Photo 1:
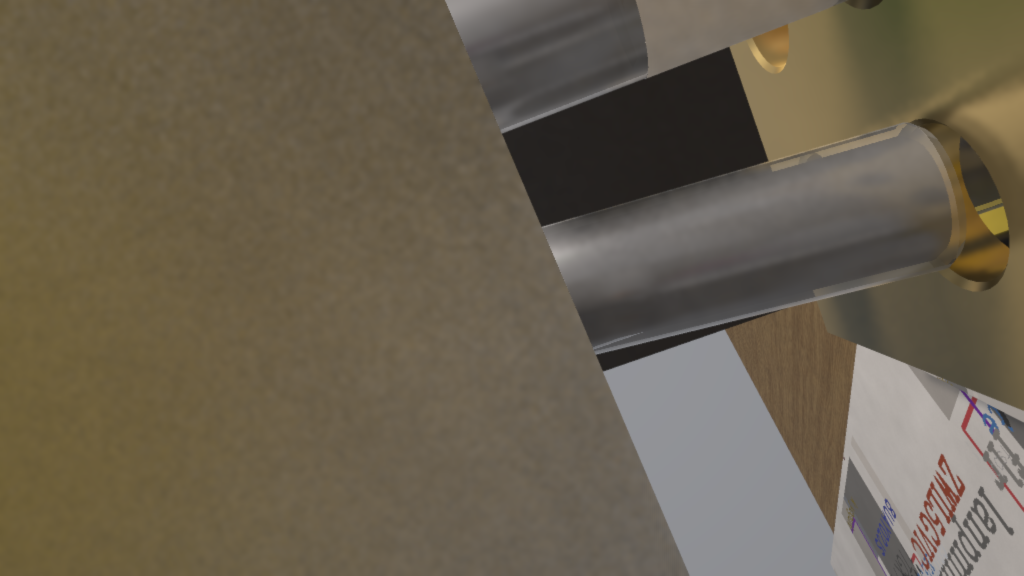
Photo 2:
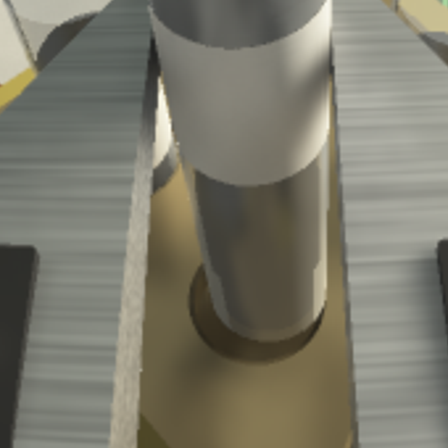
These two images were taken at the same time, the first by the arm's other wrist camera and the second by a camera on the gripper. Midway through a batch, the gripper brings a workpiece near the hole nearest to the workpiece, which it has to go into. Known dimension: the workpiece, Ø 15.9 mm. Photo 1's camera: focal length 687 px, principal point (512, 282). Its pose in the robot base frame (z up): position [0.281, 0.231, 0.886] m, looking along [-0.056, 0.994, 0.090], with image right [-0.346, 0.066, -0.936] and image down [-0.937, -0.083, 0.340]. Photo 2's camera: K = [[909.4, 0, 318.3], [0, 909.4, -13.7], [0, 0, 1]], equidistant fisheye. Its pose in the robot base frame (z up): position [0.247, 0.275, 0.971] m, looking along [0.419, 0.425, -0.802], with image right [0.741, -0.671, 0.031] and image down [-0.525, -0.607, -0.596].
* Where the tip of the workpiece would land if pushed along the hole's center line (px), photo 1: (942, 190)
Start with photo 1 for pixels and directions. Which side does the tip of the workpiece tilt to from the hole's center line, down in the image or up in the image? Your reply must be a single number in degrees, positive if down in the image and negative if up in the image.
5
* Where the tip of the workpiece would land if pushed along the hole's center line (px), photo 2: (268, 294)
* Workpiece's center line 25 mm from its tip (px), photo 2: (259, 200)
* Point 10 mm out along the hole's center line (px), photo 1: (850, 238)
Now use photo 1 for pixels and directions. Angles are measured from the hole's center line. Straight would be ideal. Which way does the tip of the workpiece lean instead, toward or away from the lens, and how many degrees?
Toward the lens, 6°
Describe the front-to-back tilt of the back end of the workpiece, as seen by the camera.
Leaning away from the camera
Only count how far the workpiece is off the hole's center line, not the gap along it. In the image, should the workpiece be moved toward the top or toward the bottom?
Bottom
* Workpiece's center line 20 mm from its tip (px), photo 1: (737, 245)
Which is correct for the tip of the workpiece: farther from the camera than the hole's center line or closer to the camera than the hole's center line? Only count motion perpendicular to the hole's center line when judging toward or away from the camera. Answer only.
Closer
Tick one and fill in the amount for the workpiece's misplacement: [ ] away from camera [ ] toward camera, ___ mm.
Toward camera, 0.8 mm
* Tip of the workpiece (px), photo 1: (931, 193)
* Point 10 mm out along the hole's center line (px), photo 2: (254, 277)
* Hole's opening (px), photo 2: (256, 299)
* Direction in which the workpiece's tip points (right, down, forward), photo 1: [0.94, -0.26, -0.21]
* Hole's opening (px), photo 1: (944, 206)
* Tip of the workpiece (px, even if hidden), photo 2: (268, 292)
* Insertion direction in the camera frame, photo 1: [0.94, -0.34, -0.09]
